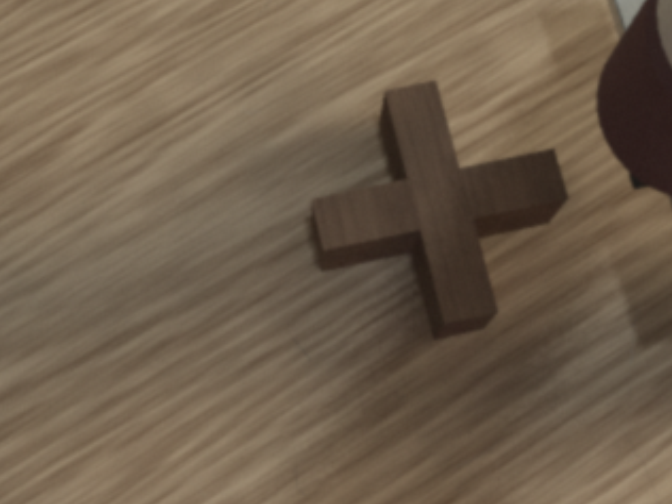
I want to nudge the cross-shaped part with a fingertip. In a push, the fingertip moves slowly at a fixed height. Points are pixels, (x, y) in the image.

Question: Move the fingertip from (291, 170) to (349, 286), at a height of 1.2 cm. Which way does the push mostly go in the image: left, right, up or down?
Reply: down

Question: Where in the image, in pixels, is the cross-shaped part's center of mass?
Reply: (434, 211)

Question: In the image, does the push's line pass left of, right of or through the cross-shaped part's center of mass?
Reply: Left of it

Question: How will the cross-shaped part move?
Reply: It slides, and turns counterclockwise by about 35° (seen from above).
